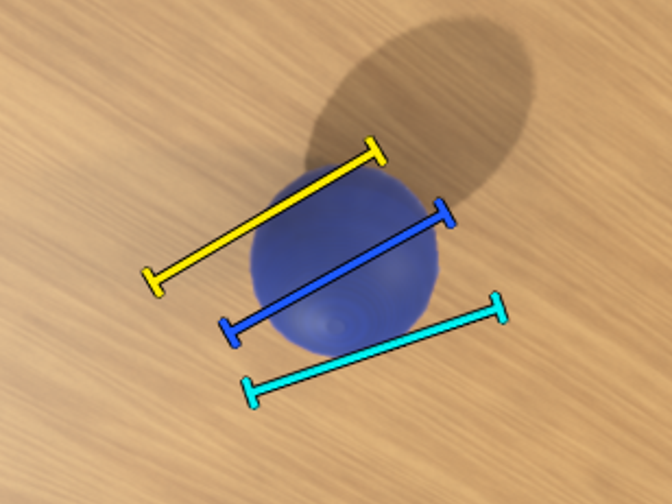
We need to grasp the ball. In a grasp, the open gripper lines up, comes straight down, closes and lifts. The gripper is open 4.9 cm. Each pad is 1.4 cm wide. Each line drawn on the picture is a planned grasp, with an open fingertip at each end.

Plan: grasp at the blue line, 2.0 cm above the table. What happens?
It's held firmly, and lifts cleanly.
